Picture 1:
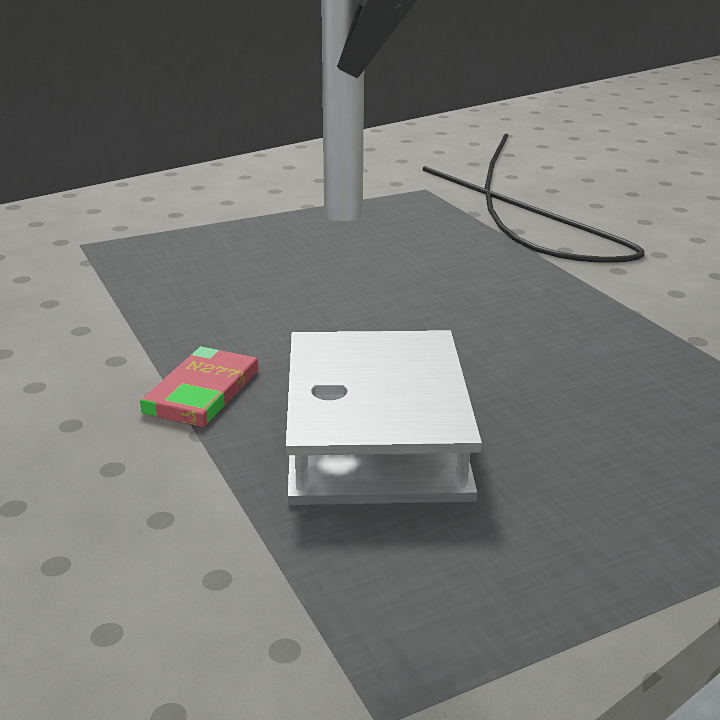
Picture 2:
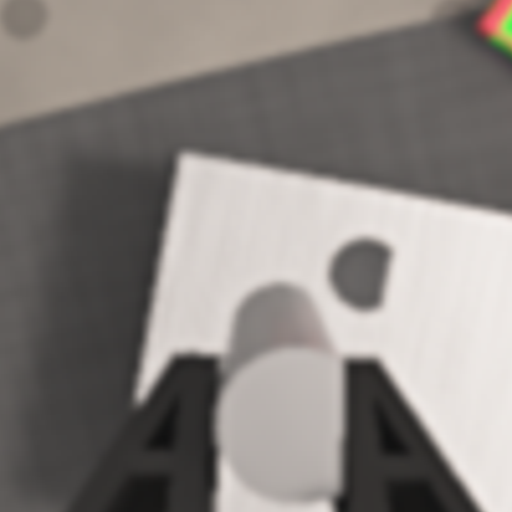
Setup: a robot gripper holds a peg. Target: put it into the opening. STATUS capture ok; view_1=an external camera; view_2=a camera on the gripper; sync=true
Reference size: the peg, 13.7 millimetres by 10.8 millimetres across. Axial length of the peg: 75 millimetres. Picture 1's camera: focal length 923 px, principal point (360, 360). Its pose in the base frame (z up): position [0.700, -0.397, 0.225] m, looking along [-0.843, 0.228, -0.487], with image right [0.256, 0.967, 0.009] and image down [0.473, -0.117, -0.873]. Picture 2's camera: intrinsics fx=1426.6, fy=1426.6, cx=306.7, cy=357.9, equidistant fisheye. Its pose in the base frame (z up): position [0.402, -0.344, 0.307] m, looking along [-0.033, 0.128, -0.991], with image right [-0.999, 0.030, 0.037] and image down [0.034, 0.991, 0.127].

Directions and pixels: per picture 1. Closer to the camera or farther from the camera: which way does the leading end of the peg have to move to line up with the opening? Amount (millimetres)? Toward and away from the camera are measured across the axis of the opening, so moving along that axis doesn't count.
17.5 mm farther

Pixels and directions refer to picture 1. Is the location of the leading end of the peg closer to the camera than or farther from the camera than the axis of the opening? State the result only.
closer

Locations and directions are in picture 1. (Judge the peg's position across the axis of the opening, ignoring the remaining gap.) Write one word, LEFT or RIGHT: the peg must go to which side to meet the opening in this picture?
LEFT

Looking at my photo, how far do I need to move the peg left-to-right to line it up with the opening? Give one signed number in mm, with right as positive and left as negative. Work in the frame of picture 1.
-5.6 mm

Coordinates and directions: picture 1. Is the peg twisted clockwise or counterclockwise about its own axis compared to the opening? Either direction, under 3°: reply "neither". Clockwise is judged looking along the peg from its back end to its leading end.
counterclockwise

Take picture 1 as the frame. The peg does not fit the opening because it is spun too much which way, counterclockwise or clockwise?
counterclockwise
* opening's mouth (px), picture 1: (329, 390)
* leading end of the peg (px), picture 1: (343, 214)
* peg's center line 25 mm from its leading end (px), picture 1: (343, 144)
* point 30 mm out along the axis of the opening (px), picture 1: (328, 326)
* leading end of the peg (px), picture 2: (280, 331)
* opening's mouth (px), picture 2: (365, 275)
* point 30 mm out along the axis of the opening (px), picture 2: (378, 287)
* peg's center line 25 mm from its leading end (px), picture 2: (284, 354)
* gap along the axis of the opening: 83.3 mm
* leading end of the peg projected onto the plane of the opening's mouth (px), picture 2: (272, 285)
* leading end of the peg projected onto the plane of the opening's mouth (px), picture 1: (343, 413)

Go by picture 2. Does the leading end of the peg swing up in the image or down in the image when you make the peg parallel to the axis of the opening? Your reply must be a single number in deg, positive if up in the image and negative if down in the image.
0.0

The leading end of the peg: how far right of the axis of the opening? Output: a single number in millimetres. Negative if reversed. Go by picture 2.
-18.3

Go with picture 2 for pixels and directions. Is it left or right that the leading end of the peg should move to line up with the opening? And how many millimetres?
18.3 mm right
